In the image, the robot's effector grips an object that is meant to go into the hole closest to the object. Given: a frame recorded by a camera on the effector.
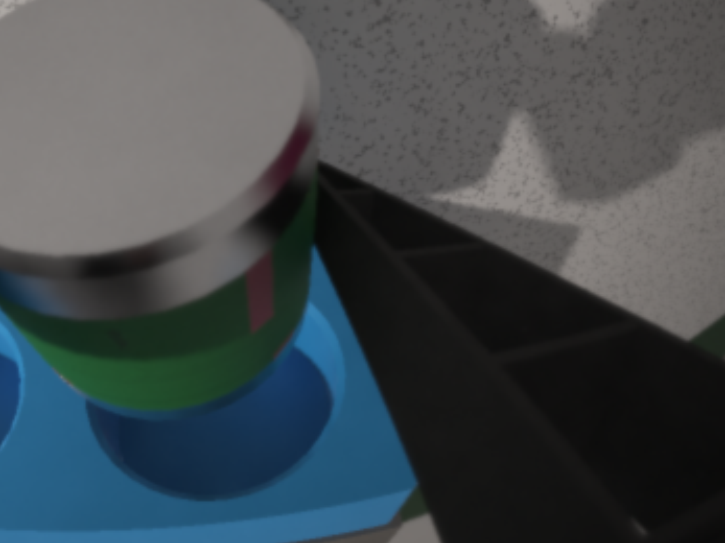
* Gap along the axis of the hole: 33 mm
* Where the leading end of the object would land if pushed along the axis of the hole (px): (190, 361)
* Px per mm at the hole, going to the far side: 3.4
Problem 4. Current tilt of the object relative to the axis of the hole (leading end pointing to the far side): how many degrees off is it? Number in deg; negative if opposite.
7
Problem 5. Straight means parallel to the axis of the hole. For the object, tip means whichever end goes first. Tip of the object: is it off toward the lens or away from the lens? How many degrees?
Away from the lens, 7°
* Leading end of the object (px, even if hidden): (169, 290)
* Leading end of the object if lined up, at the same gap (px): (195, 307)
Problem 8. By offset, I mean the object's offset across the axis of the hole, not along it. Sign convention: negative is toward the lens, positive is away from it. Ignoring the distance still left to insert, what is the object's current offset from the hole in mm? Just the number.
6
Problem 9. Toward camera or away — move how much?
6 mm toward the camera.
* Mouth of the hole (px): (212, 376)
